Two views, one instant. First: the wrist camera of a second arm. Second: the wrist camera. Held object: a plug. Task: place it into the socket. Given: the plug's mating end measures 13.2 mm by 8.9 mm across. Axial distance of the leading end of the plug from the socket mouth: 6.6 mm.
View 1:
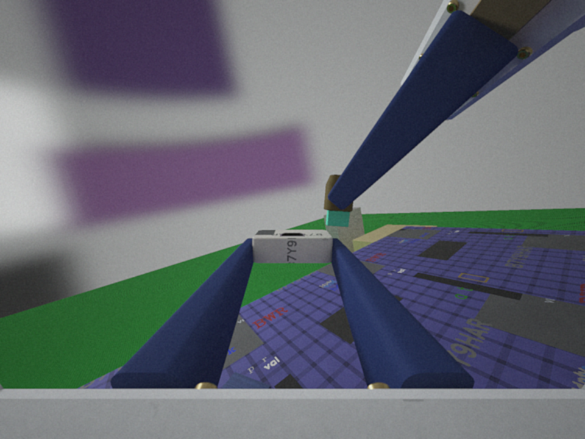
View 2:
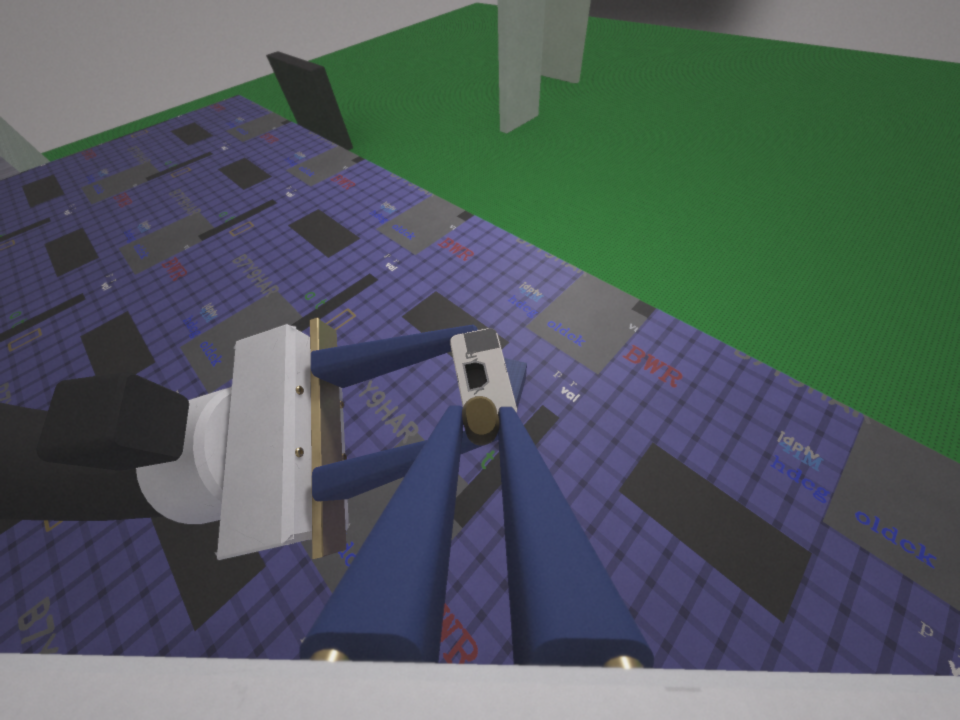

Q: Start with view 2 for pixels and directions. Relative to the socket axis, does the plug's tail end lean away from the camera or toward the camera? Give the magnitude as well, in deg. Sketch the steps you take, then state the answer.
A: Leading end at (480, 427)
30 mm back along its center line: (480, 416)
If it were straight, that would be at (476, 411)
The difference has a component of 5.3 px toward the camera
At about 2.61 px/mm, that's 5.3 / 2.61 = 2.0 mm
Its tail end leans asin(2.0 / 30) = 4° that way, so its leading end points away from the camera
Answer: 4° toward
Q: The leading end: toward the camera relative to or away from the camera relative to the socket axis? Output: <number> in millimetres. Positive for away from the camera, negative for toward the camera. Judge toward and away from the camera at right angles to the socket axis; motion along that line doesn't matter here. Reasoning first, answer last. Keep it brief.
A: View 2: leading end at (480, 427), socket at (476, 374)
View 1: leading end at (336, 225), socket at (292, 234)
Let g be the gap along the axis, d the offset away from view 2's camera, and s the offset to the right in view 2
s ≈ -2.7 mm
In view 2 it looks -24.2 mm out along the axis: 0.35 g + 0.94 d + 0.02 s = -24.2
In view 1 it looks 5.7 mm out along the axis: 0.98 g + 0.01 d + 0.22 s = 5.7
Solving: g = 6.7 mm, d = -28.2 mm
Answer: -28.2
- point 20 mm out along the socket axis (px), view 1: (292, 204)
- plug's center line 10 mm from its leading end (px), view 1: (337, 209)
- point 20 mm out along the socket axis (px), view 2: (473, 359)
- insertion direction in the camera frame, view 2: [0.05, 0.38, 0.92]
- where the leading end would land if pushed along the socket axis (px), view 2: (481, 430)
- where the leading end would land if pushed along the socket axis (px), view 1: (336, 235)
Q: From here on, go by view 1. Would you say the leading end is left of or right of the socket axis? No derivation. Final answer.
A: right
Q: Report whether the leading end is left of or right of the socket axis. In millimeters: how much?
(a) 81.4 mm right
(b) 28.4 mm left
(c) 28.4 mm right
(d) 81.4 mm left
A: c
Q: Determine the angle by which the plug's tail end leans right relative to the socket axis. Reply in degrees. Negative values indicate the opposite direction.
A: 4
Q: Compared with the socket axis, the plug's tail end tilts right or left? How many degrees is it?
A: 4° right
